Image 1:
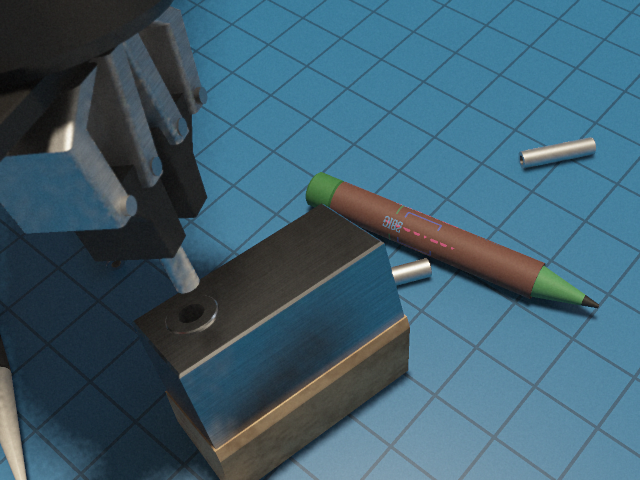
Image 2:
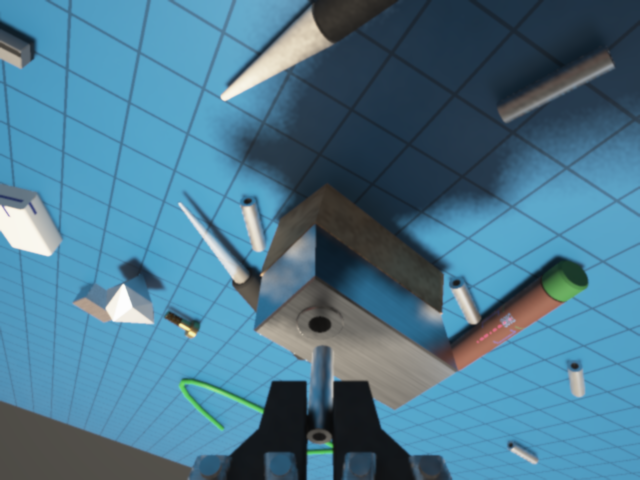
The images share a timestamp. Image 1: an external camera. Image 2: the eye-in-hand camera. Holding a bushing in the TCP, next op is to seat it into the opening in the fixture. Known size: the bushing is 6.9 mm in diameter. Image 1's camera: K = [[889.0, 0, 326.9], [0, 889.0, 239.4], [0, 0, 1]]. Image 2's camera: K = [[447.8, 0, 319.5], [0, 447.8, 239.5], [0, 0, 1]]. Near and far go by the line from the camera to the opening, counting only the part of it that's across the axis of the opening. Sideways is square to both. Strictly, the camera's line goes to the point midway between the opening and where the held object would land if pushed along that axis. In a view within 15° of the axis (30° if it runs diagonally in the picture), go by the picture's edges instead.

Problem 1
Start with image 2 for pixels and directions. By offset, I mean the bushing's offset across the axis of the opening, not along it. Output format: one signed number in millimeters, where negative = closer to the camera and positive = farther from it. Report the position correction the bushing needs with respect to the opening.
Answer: -2.4

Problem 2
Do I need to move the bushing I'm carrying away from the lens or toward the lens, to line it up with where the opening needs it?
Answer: I need to move it toward the lens.

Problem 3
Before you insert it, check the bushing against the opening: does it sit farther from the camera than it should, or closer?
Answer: Farther

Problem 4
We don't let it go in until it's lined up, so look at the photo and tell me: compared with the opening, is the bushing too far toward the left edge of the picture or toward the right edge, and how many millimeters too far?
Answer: Toward the right edge, 1.0 mm

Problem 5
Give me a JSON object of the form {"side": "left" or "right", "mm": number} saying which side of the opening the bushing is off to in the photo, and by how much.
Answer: {"side": "right", "mm": 1.0}

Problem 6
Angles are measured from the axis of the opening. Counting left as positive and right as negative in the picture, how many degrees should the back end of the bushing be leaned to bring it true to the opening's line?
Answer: -2°

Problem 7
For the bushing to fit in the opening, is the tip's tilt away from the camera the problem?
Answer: Yes

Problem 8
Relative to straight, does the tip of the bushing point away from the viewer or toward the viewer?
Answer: away

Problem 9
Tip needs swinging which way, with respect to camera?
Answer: Toward the camera.
